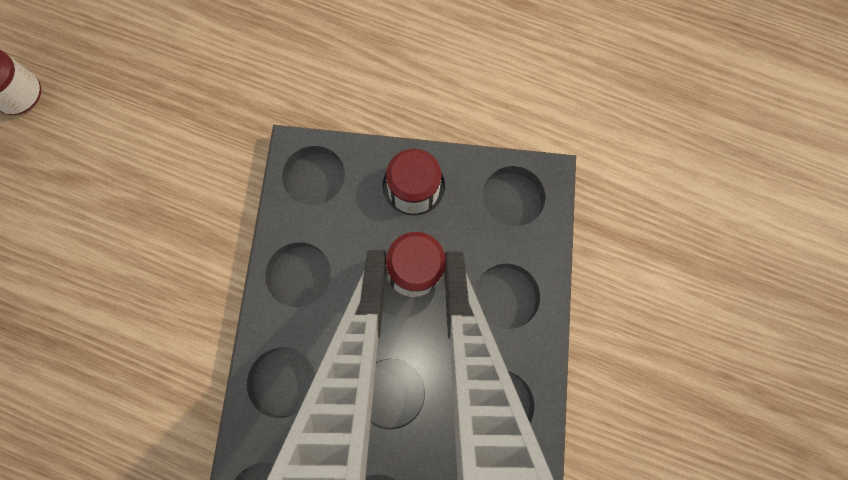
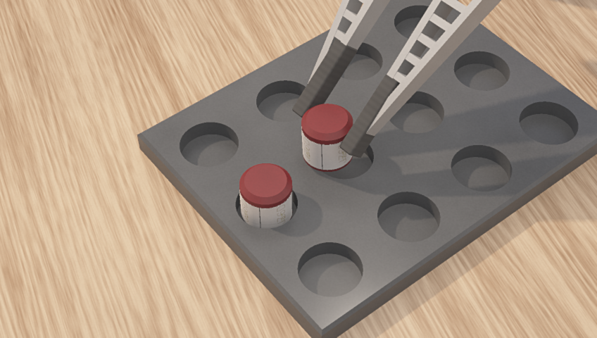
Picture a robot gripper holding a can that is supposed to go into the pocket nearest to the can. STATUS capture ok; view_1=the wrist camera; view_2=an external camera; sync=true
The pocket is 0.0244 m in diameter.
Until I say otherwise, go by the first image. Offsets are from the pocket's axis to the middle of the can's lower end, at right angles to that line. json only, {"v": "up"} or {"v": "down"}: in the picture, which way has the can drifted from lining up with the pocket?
{"v": "up"}
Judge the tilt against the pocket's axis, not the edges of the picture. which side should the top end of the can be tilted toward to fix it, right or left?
left
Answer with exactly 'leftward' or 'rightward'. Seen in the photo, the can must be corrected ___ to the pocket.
leftward
